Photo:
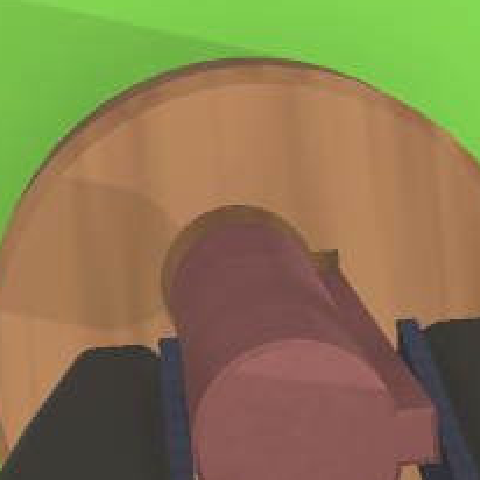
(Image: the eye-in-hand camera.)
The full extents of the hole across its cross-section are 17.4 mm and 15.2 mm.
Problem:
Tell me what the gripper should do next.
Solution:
It's lined up and straight, so push it straight in.
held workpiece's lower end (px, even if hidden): (244, 295)
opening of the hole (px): (239, 284)
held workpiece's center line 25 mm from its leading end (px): (266, 356)
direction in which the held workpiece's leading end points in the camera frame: [0.02, 0.03, 1.00]
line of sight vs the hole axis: 11.2°
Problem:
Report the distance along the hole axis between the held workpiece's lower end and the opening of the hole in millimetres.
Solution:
Can't tell exactly when looking along the axis: roughly 0 to 14 mm. A look from the side would help.
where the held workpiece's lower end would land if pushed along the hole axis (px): (240, 283)
